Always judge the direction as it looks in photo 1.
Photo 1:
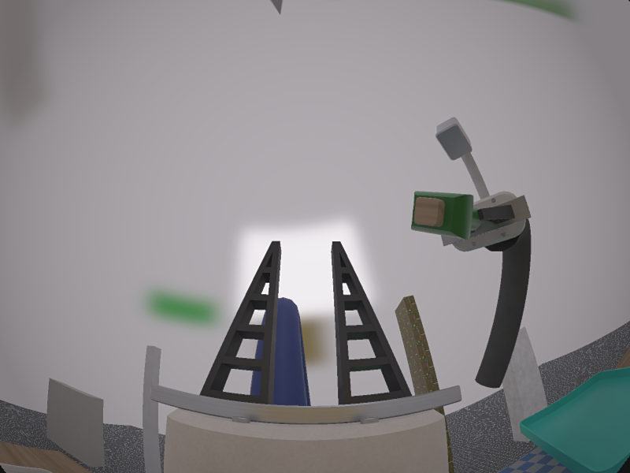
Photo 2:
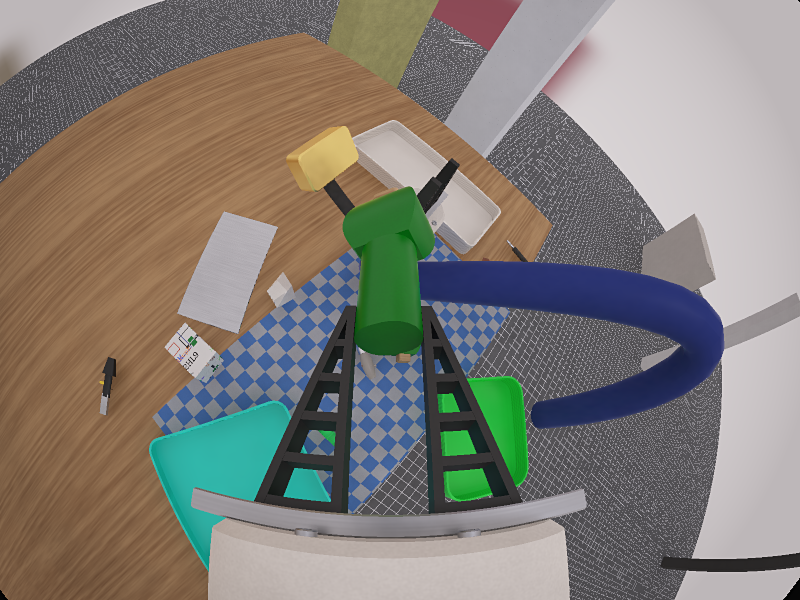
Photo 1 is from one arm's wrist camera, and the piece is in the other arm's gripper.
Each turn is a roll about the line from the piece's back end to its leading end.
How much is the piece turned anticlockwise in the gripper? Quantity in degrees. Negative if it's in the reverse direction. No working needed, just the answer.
-25

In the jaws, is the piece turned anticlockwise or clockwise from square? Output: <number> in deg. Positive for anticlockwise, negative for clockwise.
-25
